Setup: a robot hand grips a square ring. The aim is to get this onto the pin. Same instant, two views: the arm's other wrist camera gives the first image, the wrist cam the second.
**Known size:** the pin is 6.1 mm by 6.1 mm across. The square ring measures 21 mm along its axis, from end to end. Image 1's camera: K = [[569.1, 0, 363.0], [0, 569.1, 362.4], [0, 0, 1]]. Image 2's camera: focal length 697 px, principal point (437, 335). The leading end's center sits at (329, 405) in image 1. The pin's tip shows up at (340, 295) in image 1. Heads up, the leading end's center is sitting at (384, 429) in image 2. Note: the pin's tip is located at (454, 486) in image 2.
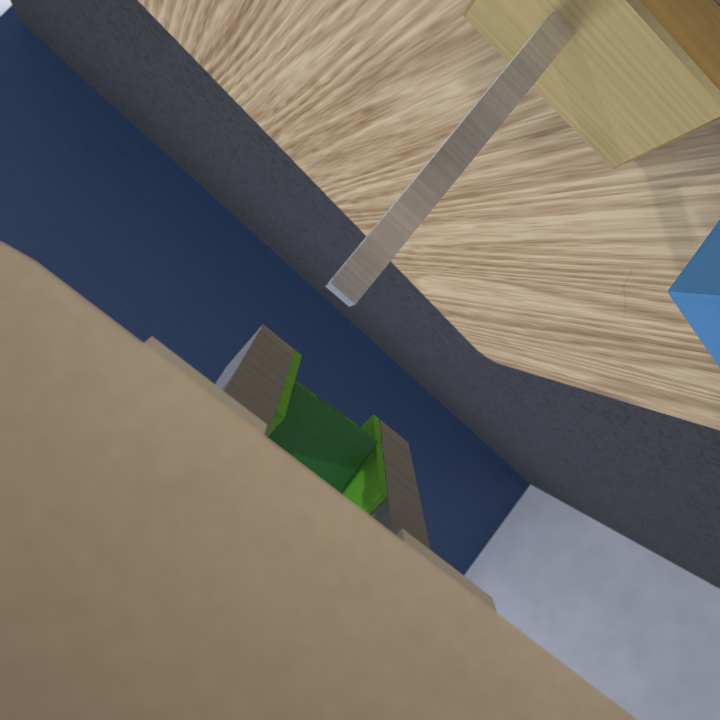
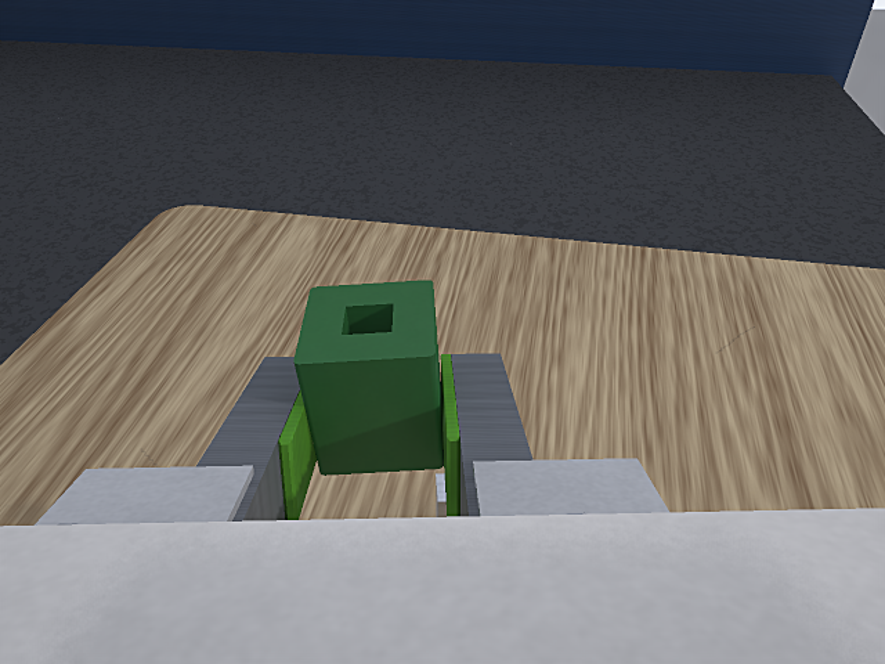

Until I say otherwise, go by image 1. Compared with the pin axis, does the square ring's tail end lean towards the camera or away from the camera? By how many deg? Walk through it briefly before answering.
If it were straight, the square ring would be seen about 89° from end-on
It's seen about 91° from end-on
Its tail end leans 91 - 89 = 2° away from the camera, so its leading end points towards the camera
Answer: 2° away
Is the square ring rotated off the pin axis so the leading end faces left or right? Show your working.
Leading end at (329, 405)
10 mm back along its center line: (297, 450)
If it were straight, that would be at (295, 449)
The difference has a component of 2.7 px right
At about 5.49 px/mm, that's 2.7 / 5.49 = 0.5 mm
Its tail end leans asin(0.5 / 10) = 3° that way, so its leading end points left
Answer: left
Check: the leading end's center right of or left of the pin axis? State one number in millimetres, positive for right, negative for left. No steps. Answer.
11.4
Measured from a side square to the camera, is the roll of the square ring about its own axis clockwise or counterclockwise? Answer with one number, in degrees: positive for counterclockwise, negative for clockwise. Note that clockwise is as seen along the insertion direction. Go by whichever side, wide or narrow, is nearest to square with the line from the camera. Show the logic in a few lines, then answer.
Across its leading end, its midline runs from (290, 377) to (367, 432)
Square to the camera, that would run from (289, 377) to (369, 434)
So it's rolled about 13° clockwise
Answer: -13
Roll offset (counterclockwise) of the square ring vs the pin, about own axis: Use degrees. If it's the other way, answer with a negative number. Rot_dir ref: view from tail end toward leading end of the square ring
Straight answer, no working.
-2
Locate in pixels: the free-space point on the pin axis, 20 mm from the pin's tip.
(272, 378)
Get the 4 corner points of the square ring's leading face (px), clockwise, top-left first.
(285, 373), (357, 424), (379, 443), (295, 383)
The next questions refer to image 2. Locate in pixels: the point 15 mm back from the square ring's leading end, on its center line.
(373, 352)
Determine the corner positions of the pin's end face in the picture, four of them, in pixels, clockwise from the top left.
(435, 473), (470, 472), (473, 499), (437, 501)
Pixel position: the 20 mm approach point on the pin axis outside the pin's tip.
(455, 402)
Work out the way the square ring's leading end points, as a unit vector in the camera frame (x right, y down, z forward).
[0.06, 0.80, 0.60]
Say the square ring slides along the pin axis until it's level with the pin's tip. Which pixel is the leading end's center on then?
(389, 501)
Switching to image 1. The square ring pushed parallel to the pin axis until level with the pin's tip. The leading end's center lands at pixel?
(387, 332)
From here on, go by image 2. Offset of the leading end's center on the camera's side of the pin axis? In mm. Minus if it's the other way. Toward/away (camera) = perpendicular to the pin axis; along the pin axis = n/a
2.8
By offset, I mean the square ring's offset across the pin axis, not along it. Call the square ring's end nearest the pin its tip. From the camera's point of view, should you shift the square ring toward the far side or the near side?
The far side
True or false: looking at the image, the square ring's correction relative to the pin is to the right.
True
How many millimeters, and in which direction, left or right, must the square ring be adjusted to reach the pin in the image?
11.1 mm, right
